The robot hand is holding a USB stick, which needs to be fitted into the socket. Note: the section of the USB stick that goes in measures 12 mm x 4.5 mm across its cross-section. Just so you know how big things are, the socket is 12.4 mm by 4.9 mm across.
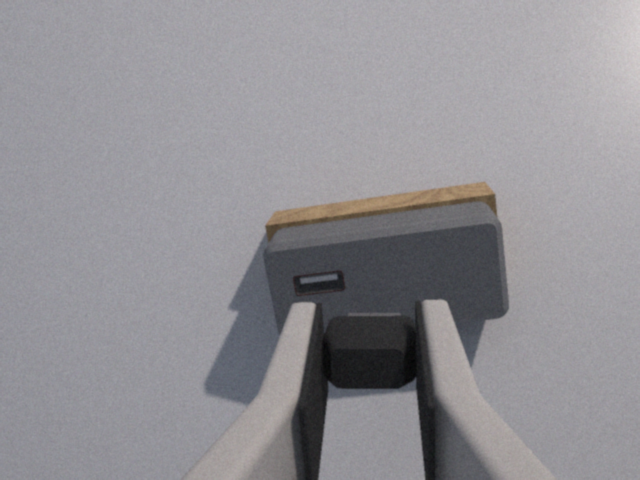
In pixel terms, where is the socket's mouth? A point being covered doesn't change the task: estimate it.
(319, 283)

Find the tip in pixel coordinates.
(374, 322)

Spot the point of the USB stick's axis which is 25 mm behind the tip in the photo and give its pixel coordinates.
(368, 360)

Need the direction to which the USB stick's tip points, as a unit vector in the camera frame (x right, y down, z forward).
[0.14, -0.15, 0.98]

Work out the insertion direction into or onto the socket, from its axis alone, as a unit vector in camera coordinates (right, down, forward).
[0.10, -0.28, 0.96]

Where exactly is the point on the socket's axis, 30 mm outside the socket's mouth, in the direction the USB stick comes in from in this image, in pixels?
(304, 333)

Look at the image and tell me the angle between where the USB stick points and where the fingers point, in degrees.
14.7°

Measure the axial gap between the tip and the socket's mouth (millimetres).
16.7 mm

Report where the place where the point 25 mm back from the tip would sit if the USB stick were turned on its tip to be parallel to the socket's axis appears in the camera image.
(372, 376)

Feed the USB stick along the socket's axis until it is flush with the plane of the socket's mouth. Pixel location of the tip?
(374, 295)

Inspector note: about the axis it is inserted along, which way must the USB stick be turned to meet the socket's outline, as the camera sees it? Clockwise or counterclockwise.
counterclockwise

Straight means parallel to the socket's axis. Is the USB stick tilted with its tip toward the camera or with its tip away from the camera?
It's tilted 7.0° with its tip away from the camera.

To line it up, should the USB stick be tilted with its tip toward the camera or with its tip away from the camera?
Tilt it 7.0° with its tip toward the camera.

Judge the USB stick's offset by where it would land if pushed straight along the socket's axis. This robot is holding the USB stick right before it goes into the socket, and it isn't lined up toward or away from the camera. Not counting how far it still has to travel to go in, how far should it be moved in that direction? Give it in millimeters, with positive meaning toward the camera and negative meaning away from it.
+0.8 mm

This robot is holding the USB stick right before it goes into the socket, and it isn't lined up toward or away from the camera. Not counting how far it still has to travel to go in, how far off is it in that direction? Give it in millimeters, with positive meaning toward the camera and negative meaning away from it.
-0.8 mm

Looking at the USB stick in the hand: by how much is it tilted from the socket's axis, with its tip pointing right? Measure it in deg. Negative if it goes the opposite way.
2.8
